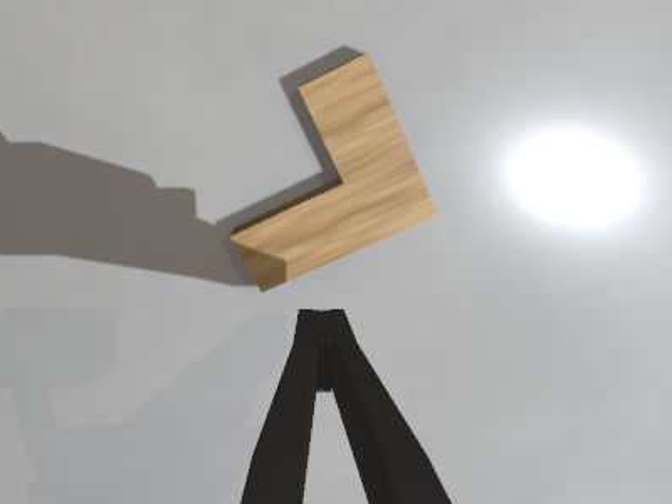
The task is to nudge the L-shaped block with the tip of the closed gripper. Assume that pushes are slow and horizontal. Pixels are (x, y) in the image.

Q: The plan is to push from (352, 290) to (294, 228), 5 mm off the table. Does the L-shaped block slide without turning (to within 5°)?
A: No
